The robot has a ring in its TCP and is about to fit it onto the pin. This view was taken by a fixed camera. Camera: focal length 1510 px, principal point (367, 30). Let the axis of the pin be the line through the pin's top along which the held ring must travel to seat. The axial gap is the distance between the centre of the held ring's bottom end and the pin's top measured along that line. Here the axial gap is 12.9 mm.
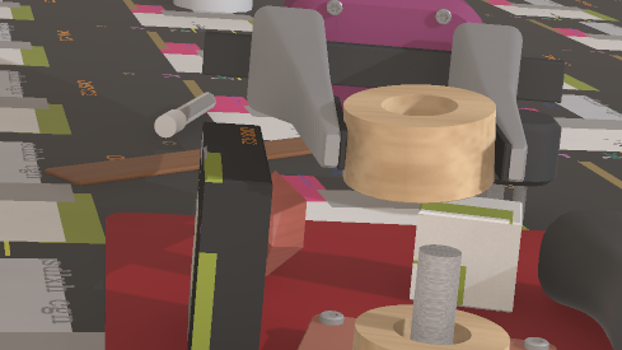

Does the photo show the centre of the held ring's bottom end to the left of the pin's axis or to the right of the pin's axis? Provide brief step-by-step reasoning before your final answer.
Bottom at (418, 178), pin at (440, 250)
Gap along the axis ≈ 12.9 mm
Pushed straight on, it lands at (413, 229)
Its miss has a component of 29.1 px to the left
Scale that way ≈ 4.22 px/mm
Offset = 29.1 / 4.22 = 6.9 mm
Final answer: Left

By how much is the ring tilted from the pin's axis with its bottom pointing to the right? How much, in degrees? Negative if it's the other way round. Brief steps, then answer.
Bottom at (418, 178)
10 mm back along its center line: (419, 138)
If it were straight, that would be at (422, 137)
The difference has a component of 3.3 px to the left
At about 4.17 px/mm, that's 3.3 / 4.17 = 0.8 mm
Its top leans asin(0.8 / 10) = 5° that way, so its bottom points to the right
Final answer: 5

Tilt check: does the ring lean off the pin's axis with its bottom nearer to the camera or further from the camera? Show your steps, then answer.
If it were straight, the ring would be seen about 77° from end-on
It's seen about 71° from end-on
Its top leans 77 - 71 = 6° nearer to the camera, so its bottom points further from the camera
Final answer: Further

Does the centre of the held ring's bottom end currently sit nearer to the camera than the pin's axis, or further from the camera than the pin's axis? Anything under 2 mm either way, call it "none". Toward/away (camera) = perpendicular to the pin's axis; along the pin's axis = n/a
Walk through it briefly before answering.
Bottom at (418, 178), pin at (440, 250)
Gap along the axis ≈ 12.9 mm
Pushed straight on, it lands at (413, 229)
Its miss has a component of 18.3 px further from the camera
Scale that way ≈ 1.16 px/mm
Offset = 18.3 / 1.16 = 15.8 mm
Final answer: Further
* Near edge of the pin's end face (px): (440, 257)
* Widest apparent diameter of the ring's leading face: 151 px
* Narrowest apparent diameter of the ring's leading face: 49 px
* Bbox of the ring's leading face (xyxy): [343, 154, 493, 203]
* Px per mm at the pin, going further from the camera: 1.2
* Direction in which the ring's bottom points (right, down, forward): [-0.01, 0.97, 0.23]
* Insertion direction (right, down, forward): [-0.09, 0.99, 0.14]
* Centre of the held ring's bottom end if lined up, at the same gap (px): (446, 197)
